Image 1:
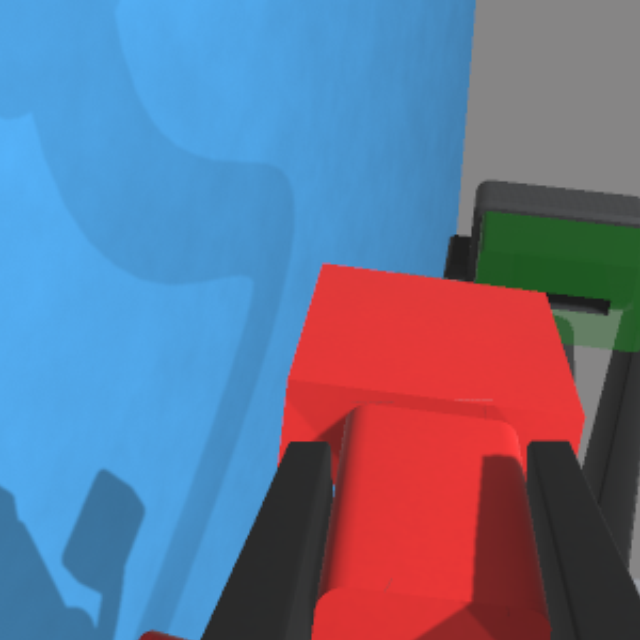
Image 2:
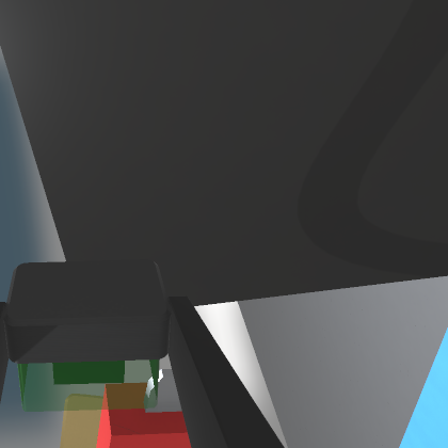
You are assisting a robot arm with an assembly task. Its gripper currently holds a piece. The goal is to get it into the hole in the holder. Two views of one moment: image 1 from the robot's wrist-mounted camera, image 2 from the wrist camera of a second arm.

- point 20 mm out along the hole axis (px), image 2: [90, 441]
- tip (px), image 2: [185, 372]
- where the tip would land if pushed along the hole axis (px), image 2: [185, 370]
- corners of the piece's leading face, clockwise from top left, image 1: [396, 272], [461, 280], [459, 290], [395, 282]
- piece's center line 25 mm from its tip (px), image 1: [428, 358]
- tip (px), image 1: [428, 281]

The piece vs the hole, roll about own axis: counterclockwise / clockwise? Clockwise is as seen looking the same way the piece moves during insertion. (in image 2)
clockwise
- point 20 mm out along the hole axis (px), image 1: [568, 381]
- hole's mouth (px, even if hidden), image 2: [89, 378]
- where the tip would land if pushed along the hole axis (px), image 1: [428, 279]

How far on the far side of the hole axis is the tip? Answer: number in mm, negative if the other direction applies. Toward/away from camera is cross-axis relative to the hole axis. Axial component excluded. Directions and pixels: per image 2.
4.3

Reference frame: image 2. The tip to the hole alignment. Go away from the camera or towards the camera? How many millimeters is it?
4.3 mm towards

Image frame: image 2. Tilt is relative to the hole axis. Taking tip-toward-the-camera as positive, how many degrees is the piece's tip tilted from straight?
7 degrees

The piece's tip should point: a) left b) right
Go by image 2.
a

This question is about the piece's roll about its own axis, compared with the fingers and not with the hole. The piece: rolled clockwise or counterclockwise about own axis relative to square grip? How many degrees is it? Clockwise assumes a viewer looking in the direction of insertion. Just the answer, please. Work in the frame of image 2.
9° clockwise
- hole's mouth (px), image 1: [561, 302]

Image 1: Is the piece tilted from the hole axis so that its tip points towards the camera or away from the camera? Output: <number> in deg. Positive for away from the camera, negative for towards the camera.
7

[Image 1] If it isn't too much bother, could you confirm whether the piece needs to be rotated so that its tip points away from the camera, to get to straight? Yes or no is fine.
No

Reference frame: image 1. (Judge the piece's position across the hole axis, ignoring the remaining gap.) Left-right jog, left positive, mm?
-20.6 mm

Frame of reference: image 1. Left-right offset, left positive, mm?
20.6 mm
